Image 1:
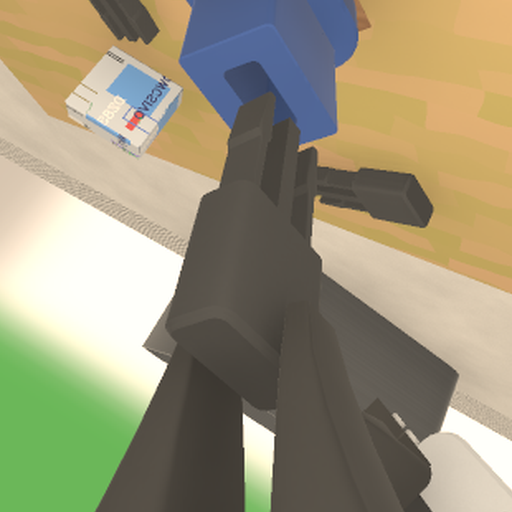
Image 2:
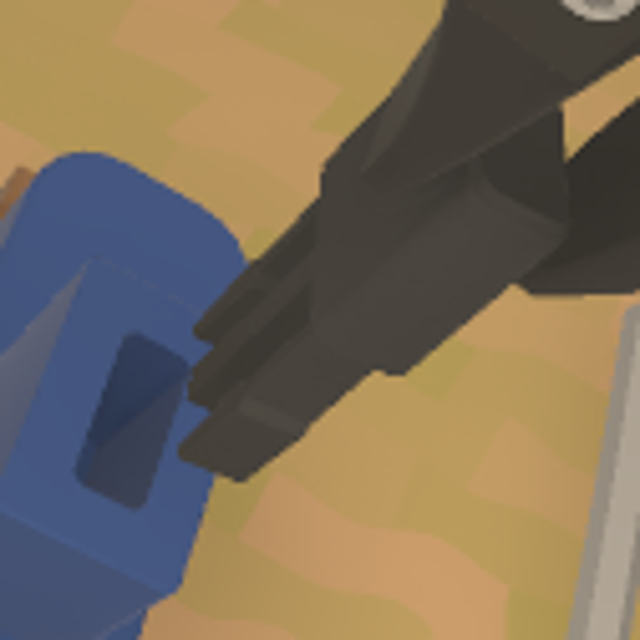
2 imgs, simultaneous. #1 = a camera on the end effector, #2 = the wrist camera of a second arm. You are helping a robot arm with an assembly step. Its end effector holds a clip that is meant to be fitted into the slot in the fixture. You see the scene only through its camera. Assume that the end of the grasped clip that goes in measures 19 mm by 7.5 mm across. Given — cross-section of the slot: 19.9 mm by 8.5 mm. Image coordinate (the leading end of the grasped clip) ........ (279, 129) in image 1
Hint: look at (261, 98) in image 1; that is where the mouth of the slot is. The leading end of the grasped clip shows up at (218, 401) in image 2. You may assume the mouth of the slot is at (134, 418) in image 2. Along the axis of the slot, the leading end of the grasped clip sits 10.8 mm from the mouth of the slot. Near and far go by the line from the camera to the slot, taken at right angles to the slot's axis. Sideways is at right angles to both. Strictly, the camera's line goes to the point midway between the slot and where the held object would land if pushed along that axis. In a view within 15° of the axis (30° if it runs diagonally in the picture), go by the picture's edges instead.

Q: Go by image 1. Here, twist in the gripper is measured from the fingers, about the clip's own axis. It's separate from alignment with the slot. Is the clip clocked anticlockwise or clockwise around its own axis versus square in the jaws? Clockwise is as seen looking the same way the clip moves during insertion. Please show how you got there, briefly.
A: Across its tip, its midline runs from (263, 137) to (295, 122)
Square in the fingers, that would run from (261, 134) to (297, 124)
So it's rolled about 10° anticlockwise
Answer: anticlockwise
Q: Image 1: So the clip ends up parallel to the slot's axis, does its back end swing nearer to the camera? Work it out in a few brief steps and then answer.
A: Tip at (279, 129)
30 mm back along its center line: (260, 251)
If it were straight, that would be at (271, 265)
The difference has a component of 12.1 px nearer to the camera
At about 3.52 px/mm, that's 12.1 / 3.52 = 3.4 mm
Its back end leans asin(3.4 / 30) = 7° that way, so its tip points further from the camera
Answer: no
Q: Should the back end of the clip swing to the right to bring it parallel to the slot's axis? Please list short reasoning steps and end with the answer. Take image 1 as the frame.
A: Tip at (279, 129)
30 mm back along its center line: (260, 251)
If it were straight, that would be at (271, 265)
The difference has a component of 12.8 px to the left
At about 6.38 px/mm, that's 12.8 / 6.38 = 2.0 mm
Its back end leans asin(2.0 / 30) = 4° that way, so its tip points to the right
Answer: yes
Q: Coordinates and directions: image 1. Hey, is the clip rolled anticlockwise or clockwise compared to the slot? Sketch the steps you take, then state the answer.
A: Across its tip, its midline runs from (263, 137) to (295, 122)
Matched to the slot, that would run from (262, 135) to (296, 124)
So it's rolled about 7° anticlockwise
Answer: anticlockwise
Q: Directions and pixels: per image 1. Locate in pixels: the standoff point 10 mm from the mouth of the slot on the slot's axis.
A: (258, 133)
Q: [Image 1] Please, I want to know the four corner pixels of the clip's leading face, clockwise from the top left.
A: (238, 106), (271, 90), (318, 152), (286, 165)
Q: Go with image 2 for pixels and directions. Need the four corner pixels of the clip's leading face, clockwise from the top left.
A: (194, 322), (256, 349), (243, 484), (176, 458)
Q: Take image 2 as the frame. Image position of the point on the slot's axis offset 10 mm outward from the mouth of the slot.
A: (176, 383)
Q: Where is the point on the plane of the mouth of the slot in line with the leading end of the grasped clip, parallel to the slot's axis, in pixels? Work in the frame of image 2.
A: (170, 439)
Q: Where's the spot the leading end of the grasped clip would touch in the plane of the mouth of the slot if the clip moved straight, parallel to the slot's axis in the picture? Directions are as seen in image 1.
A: (281, 92)
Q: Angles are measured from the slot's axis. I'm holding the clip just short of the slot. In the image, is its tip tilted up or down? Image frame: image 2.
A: Down
